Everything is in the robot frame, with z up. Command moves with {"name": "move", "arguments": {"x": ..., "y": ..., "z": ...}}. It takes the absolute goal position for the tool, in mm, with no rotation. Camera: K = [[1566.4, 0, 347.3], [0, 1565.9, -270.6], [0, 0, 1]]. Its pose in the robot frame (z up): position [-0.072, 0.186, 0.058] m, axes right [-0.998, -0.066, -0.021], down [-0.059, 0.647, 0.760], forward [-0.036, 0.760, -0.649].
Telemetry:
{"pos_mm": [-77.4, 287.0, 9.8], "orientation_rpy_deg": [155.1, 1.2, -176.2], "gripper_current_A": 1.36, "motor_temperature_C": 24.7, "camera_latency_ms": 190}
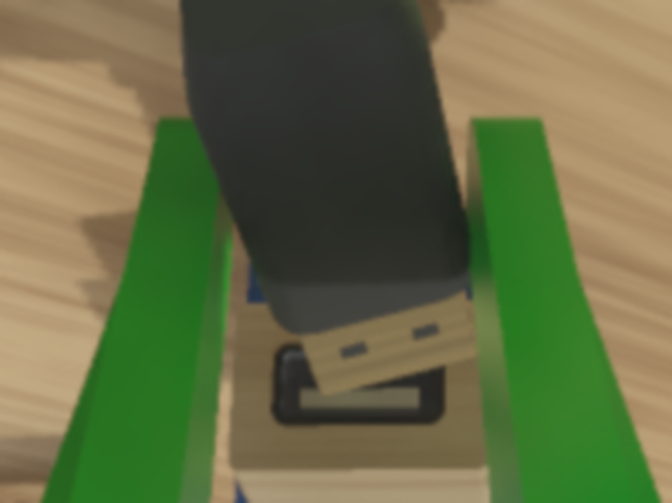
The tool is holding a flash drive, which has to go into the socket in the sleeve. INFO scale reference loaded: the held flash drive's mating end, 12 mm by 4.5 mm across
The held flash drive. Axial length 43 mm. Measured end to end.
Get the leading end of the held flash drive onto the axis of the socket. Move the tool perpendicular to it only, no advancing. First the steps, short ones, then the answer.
Now at [-77.4, 287.0, 9.8]
Move by [3.8, 0.6, -1.2]
x: -77.4 + 3.8 = -73.6
y: 287.0 + 0.6 = 287.6
z: 9.8 - 1.2 = 8.6
Answer: {"name": "move", "arguments": {"x": -73.6, "y": 287.6, "z": 8.6}}
